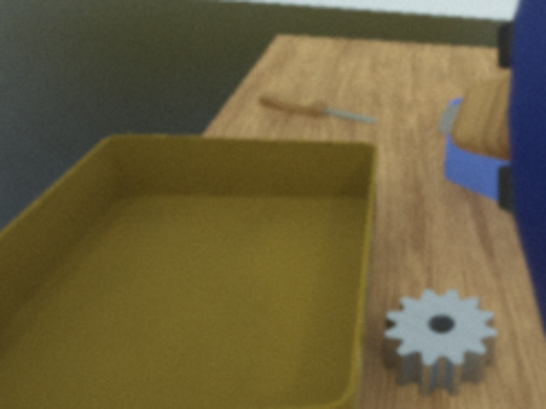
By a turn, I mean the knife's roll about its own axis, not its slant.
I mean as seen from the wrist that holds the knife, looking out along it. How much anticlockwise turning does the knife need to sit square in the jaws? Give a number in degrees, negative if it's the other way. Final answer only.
20
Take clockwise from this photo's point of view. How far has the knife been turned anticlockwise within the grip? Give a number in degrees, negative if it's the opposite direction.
-20
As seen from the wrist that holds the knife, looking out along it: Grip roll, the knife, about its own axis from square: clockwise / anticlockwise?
Clockwise
